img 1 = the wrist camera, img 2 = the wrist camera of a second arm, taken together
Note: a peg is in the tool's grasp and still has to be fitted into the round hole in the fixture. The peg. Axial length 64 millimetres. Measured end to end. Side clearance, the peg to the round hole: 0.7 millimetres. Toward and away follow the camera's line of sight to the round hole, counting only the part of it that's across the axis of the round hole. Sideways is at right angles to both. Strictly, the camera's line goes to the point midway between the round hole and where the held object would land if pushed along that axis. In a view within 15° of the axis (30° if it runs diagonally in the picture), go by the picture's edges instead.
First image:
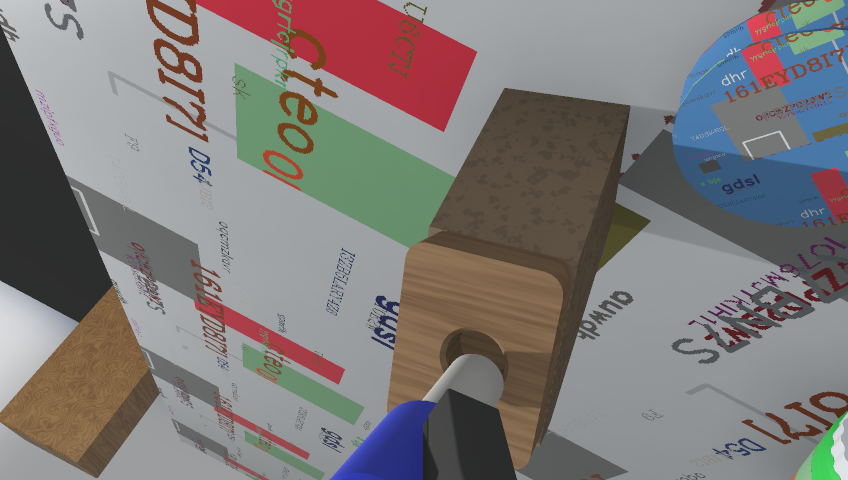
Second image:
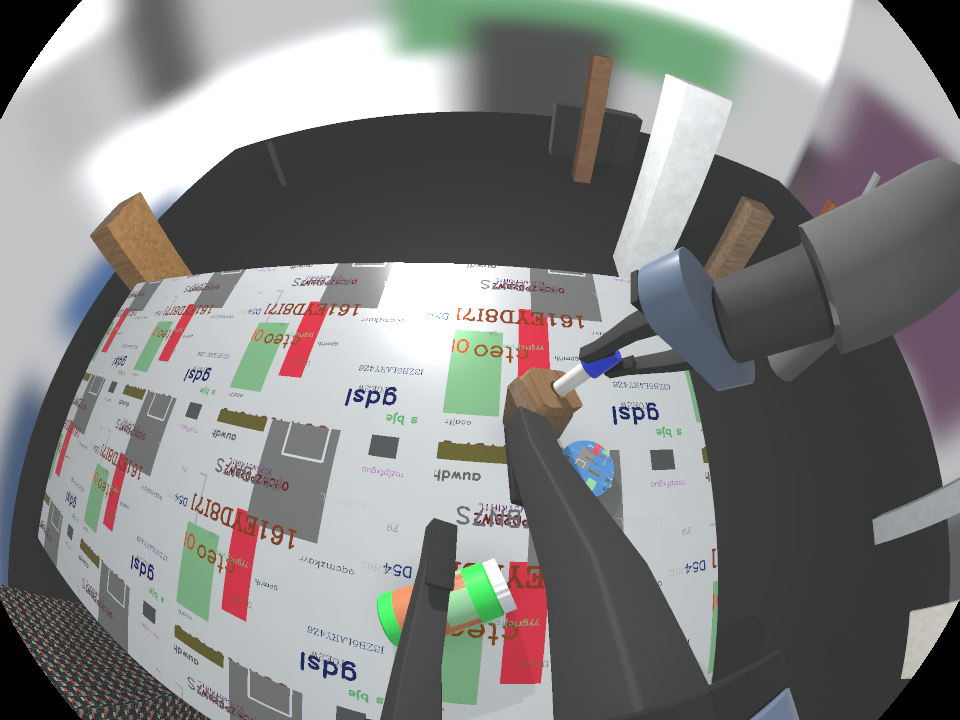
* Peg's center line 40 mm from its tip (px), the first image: (422, 460)
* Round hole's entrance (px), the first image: (473, 361)
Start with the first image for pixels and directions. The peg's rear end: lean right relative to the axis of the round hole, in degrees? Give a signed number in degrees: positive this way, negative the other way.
2
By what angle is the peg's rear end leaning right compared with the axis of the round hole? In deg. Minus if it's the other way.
2
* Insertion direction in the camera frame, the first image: [0.40, -0.21, 0.89]
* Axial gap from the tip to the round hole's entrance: 2.5 mm
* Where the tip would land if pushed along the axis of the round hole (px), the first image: (479, 376)
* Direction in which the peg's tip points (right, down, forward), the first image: [0.35, -0.18, 0.92]
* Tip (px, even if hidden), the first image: (476, 380)
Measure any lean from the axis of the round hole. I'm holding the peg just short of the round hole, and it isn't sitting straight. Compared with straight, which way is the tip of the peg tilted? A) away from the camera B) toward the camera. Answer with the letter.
A
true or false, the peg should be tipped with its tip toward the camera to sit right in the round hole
true
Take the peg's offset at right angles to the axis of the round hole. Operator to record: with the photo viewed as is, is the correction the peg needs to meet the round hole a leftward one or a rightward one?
Leftward
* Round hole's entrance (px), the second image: (558, 389)
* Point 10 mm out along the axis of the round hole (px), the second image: (565, 383)
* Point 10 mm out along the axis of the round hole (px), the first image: (460, 377)
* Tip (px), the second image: (558, 389)
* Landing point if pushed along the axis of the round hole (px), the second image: (556, 391)
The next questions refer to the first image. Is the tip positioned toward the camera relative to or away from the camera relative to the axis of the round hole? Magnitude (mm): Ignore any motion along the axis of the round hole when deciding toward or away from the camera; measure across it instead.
Away, 2.3 mm
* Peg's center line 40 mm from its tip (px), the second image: (592, 365)
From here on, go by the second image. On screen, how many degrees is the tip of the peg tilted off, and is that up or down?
3°, up
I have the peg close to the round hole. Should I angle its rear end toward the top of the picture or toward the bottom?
Top
